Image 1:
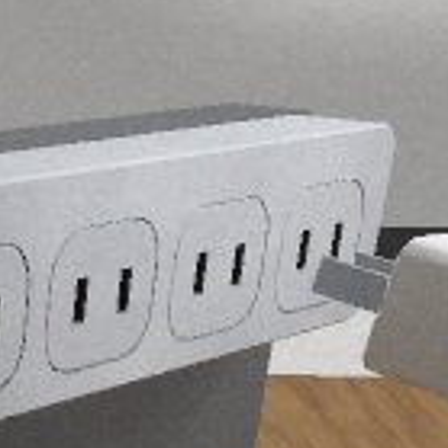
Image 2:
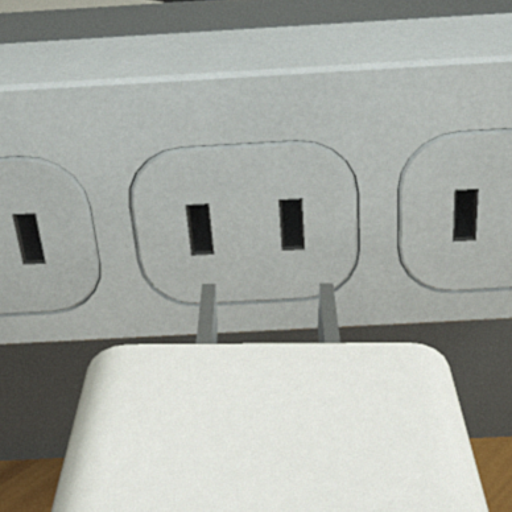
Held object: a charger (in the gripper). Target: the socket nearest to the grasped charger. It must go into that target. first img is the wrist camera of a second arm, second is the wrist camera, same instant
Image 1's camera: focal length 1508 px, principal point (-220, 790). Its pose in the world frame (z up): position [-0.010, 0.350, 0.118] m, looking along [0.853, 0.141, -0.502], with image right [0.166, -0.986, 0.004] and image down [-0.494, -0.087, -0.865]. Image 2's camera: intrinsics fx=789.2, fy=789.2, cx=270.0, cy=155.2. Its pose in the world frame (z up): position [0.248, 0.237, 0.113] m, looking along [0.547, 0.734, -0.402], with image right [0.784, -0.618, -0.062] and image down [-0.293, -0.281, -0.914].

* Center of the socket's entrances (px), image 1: (219, 269)
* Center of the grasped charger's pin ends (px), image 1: (335, 271)
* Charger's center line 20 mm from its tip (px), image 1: (434, 303)
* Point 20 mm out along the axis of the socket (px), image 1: (312, 286)
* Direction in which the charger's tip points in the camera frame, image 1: [-0.67, -0.48, 0.57]
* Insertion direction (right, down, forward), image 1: [-0.67, -0.37, 0.64]
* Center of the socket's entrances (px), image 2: (245, 227)
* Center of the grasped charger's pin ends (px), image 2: (267, 302)
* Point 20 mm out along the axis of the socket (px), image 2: (240, 312)
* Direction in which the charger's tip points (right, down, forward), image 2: [-0.01, -0.52, 0.86]
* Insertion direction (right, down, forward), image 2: [0.00, -0.40, 0.92]
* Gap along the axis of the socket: 2.22 cm
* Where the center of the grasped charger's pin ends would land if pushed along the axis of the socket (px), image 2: (268, 209)
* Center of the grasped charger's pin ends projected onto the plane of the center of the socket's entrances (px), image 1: (231, 253)
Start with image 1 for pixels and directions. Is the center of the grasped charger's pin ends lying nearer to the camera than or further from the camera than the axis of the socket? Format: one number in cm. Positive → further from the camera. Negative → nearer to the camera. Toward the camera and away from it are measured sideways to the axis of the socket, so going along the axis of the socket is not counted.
0.26
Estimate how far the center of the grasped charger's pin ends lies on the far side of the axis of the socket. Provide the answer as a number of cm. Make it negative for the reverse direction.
0.26
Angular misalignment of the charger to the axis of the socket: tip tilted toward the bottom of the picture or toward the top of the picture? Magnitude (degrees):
Up, 7°
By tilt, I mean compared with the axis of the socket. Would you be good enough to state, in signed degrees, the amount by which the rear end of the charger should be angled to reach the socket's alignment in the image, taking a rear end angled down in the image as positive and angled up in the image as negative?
-7°
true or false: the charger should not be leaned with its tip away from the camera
false
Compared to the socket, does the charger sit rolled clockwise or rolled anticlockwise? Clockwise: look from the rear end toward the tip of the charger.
Clockwise
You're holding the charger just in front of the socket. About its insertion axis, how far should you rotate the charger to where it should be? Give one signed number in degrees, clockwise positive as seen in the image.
-3°
